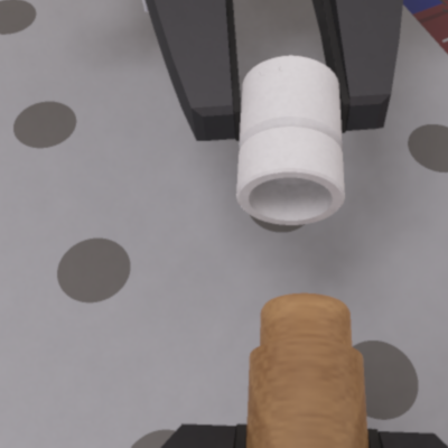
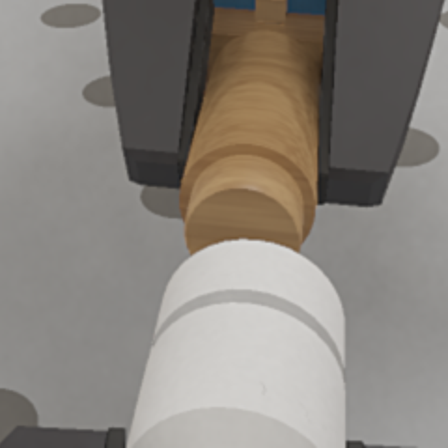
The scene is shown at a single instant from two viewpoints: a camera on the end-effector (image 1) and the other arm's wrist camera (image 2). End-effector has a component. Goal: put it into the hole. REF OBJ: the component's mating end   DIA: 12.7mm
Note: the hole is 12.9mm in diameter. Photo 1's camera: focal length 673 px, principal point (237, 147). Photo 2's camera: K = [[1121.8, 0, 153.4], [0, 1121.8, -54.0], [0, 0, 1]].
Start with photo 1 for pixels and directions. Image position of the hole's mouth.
(290, 200)
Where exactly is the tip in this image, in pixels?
(305, 310)
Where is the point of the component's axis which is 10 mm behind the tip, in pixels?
(306, 381)
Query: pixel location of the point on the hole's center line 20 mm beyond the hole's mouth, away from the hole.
(290, 325)
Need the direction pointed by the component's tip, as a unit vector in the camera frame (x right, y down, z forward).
[0.05, -0.82, 0.58]
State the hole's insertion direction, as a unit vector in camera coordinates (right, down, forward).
[0.05, -0.82, 0.58]
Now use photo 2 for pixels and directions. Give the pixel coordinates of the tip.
(241, 238)
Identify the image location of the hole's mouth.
(252, 317)
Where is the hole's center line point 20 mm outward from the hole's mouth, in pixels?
(265, 206)
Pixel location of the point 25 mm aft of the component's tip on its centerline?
(257, 133)
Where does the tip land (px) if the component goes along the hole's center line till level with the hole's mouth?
(227, 336)
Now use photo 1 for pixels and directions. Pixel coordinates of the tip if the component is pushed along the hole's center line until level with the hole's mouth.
(303, 207)
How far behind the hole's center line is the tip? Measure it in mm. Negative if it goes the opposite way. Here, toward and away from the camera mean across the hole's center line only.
2.4
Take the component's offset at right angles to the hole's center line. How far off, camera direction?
2.4 mm too far from the camera.
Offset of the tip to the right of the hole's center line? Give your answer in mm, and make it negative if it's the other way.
2.1
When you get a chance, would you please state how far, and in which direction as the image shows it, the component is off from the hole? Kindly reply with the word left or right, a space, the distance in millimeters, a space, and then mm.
right 2.1 mm
